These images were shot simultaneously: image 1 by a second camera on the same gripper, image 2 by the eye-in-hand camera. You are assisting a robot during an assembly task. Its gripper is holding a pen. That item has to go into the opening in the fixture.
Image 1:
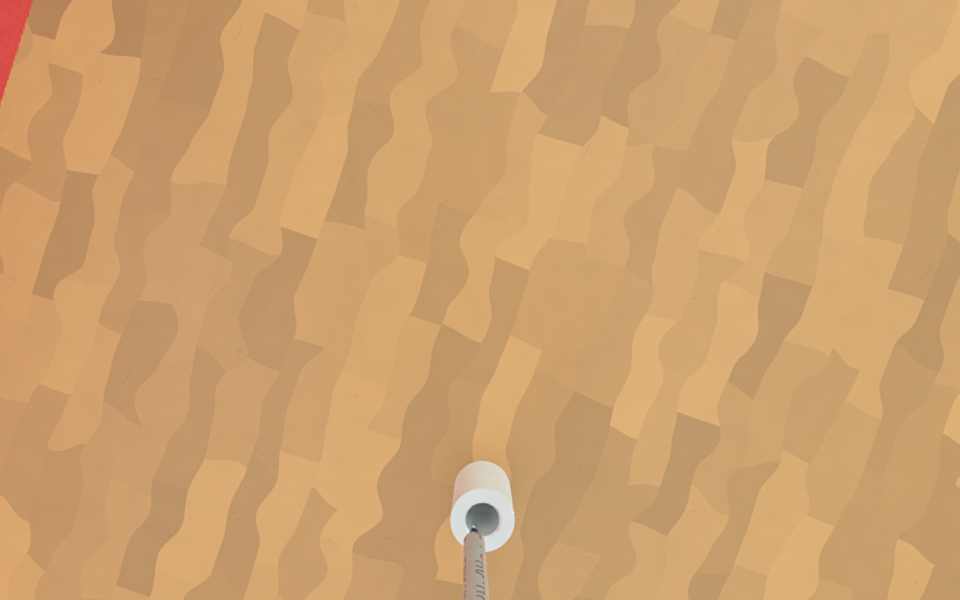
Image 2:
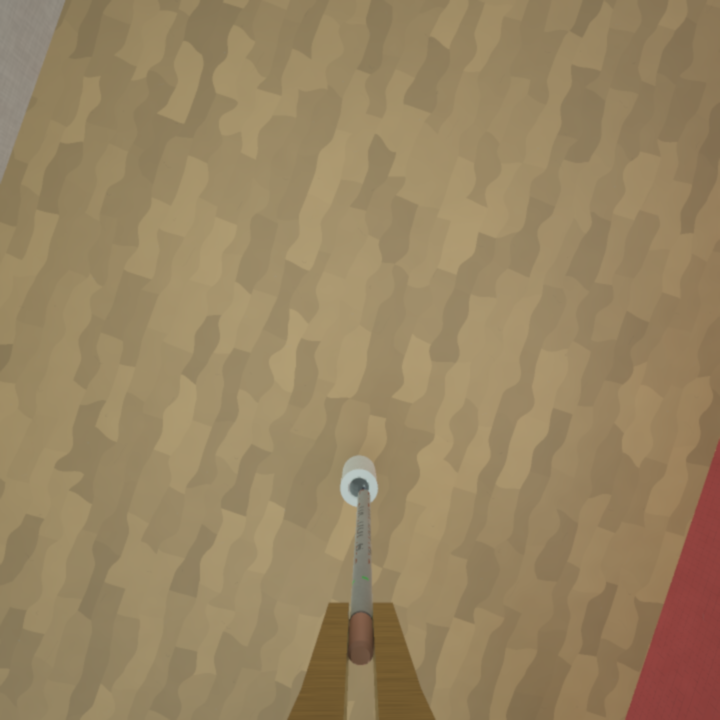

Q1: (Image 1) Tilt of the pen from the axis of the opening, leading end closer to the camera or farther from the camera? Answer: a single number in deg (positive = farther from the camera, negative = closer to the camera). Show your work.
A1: If it were straight, the pen would be seen about 21° from end-on
It's seen about 19° from end-on
Its back end leans 21 - 19 = 2° closer to the camera, so its leading end points farther from the camera
Answer: 2

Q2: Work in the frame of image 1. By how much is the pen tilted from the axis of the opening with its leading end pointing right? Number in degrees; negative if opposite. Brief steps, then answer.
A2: Leading end at [473, 526]
50 mm back along its center line: [475, 583]
If it were straight, that would be at [472, 589]
The difference has a component of 3.3 px right
At about 3.28 px/mm, that's 3.3 / 3.28 = 1.0 mm
Its back end leans asin(1.0 / 50) = 1° that way, so its leading end points left
Answer: -1

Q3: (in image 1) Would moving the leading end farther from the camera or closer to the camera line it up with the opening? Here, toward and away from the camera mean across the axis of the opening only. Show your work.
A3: Image 1: leading end at [473, 526], opening at [482, 520]
Image 2: leading end at [364, 485], opening at [359, 488]
Let g be the gap along the axis, d the offset away from image 1's camera, and s the offset to the right in image 1
s ≈ -3.4 mm
In image 1 it looks 2.1 mm out along the axis: 0.36 g + 0.93 d + 0.02 s = 2.1
In image 2 it looks -1.4 mm out along the axis: 0.31 g - 0.95 d = -1.4
Solving: g = 1.2 mm, d = 1.9 mm
Answer: closer
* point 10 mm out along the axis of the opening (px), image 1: [482, 530]
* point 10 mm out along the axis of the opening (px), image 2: [359, 493]
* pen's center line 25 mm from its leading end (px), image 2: [363, 501]
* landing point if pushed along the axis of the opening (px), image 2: [364, 485]
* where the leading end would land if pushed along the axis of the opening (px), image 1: [473, 525]
